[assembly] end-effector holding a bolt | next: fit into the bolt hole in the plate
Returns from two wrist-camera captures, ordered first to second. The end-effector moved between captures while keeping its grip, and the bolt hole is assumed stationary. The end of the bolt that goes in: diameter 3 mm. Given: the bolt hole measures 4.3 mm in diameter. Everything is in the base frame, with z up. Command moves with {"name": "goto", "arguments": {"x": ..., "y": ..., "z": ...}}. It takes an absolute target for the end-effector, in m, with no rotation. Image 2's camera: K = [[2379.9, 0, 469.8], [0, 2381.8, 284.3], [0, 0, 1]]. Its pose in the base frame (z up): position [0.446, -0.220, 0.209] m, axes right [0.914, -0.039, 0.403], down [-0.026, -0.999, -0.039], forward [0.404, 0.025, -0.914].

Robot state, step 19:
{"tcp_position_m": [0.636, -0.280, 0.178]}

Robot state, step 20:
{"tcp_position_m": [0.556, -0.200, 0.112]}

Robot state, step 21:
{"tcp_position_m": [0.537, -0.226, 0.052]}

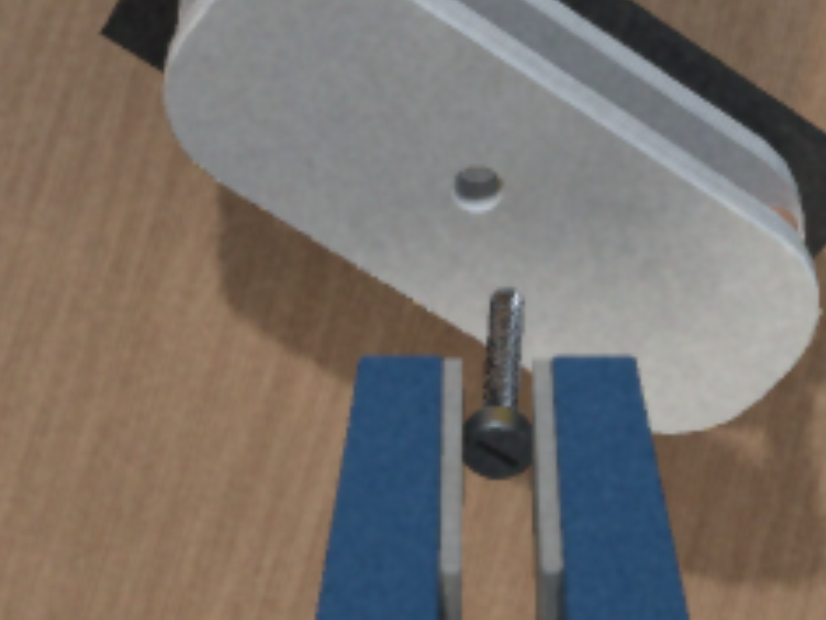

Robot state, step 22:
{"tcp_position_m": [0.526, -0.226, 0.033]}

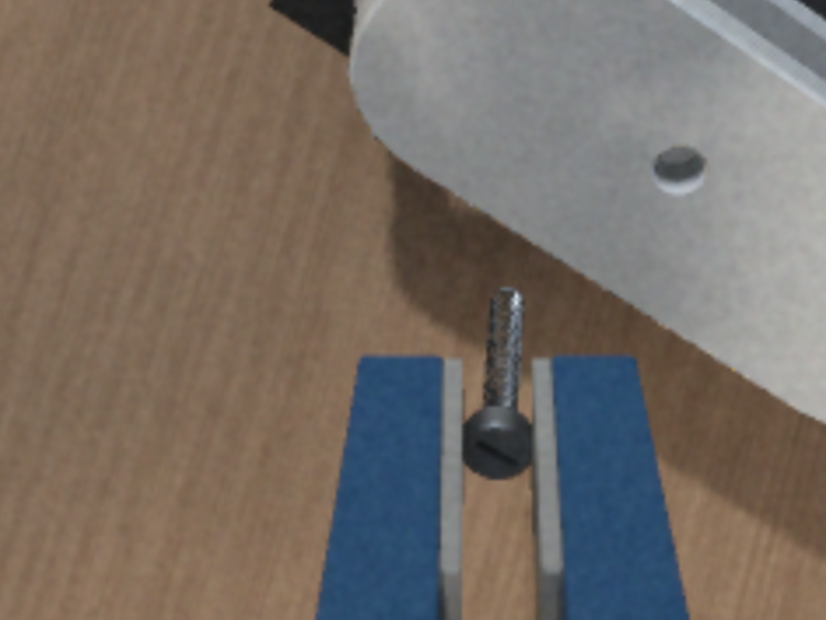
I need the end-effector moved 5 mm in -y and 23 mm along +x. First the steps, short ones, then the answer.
Now at [0.526, -0.226, 0.033]
Move by [0.023, -0.005, 0.000]
x: 0.526 + 0.023 = 0.549
y: -0.226 - 0.005 = -0.231
z: 0.033 + 0.000 = 0.033
=> {"name": "goto", "arguments": {"x": 0.549, "y": -0.231, "z": 0.033}}
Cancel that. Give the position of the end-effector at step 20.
[0.556, -0.200, 0.112]
